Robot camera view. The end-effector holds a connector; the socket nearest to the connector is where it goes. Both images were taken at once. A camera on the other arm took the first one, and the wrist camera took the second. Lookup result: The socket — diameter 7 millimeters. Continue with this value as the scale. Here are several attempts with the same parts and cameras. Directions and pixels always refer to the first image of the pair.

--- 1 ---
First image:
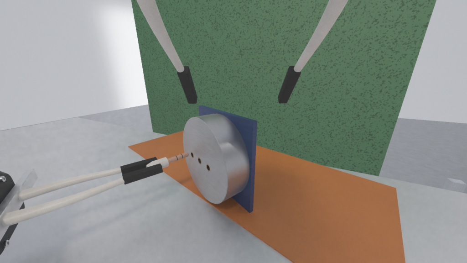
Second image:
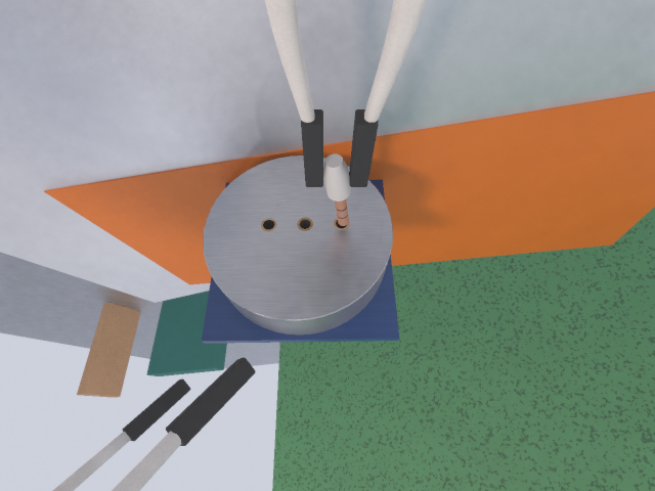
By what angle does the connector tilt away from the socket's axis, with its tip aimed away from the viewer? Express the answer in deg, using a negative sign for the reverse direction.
5
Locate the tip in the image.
(187, 154)

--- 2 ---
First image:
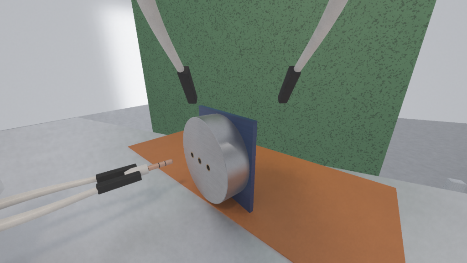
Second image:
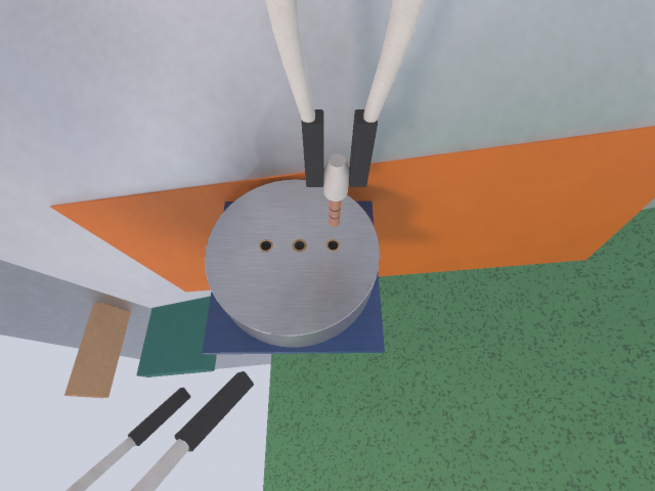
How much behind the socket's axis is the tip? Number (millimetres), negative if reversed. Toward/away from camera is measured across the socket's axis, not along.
0.0
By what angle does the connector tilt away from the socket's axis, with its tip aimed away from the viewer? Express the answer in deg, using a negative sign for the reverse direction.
0
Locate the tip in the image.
(172, 161)

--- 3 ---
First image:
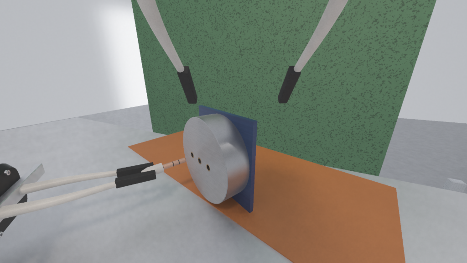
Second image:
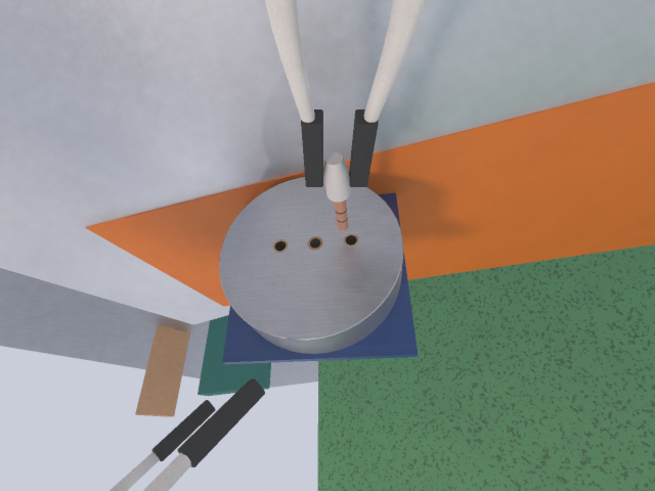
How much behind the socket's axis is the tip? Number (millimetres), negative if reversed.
-2.1
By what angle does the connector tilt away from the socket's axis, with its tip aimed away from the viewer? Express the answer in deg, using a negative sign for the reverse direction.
-3
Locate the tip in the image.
(185, 159)

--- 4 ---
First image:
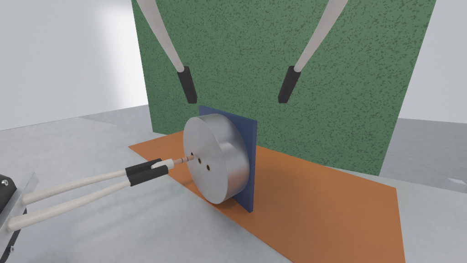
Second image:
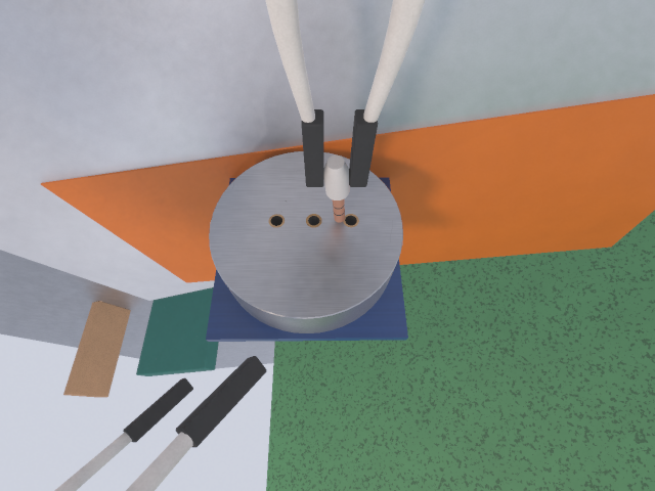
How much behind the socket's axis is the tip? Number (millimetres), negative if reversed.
-5.8
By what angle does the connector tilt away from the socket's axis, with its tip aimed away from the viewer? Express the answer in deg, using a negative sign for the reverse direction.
6
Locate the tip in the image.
(193, 157)
